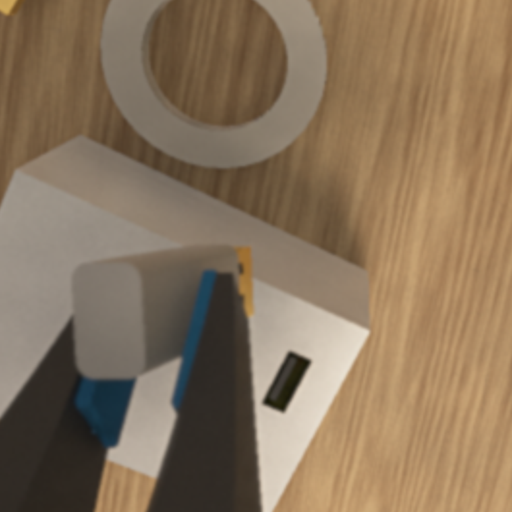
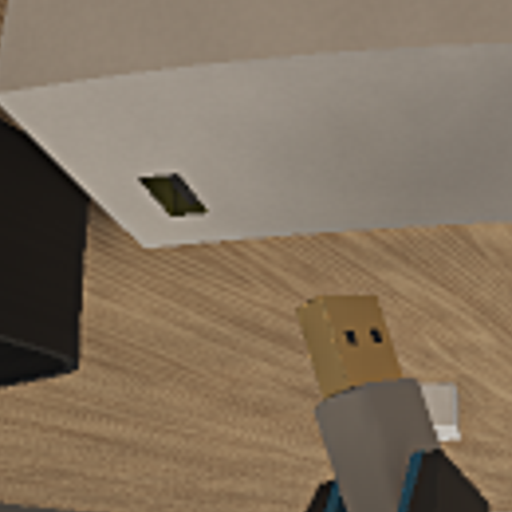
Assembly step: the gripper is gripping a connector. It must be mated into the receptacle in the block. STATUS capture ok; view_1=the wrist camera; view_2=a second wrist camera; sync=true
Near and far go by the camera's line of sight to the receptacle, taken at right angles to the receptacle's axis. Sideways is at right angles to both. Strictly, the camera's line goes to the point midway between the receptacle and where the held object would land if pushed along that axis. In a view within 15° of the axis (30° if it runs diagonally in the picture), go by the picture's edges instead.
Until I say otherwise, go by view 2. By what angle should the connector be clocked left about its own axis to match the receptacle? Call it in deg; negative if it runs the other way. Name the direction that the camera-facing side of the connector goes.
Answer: -29.5
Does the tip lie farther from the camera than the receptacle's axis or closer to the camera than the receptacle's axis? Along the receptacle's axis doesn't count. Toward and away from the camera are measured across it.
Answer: Farther
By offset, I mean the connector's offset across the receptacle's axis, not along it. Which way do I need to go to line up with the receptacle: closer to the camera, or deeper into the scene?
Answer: Closer to the camera.
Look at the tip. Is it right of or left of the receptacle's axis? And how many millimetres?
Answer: Right, 20.1 mm
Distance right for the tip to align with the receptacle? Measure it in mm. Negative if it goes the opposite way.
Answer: -20.1
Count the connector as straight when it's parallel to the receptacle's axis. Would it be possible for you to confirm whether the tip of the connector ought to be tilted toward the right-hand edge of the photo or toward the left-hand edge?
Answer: It ought to be tilted toward the right-hand edge.
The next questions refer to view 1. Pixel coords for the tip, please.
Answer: [240, 281]
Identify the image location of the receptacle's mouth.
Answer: [286, 382]
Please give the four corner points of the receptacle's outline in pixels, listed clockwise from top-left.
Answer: [288, 349], [313, 360], [284, 414], [260, 404]
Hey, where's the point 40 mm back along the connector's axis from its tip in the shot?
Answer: [131, 314]
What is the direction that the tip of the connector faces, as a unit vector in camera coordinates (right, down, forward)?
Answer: [0.09, -0.10, 0.99]
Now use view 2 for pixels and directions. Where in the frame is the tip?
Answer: [336, 300]
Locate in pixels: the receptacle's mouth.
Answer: [174, 196]
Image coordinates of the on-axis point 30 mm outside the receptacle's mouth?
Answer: [166, 463]
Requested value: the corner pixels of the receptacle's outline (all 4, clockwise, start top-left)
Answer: [136, 178], [178, 173], [209, 213], [170, 216]
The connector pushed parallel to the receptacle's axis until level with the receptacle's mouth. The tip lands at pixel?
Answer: [337, 235]
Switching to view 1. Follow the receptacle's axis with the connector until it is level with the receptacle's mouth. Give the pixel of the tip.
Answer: [246, 266]
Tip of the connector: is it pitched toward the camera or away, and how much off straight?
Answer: Away, 8.5°
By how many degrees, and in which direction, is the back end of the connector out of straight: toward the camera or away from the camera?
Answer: 8.5°, toward the camera
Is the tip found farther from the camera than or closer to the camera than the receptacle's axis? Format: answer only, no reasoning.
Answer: Closer
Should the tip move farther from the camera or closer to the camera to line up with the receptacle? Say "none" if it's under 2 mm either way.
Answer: Farther
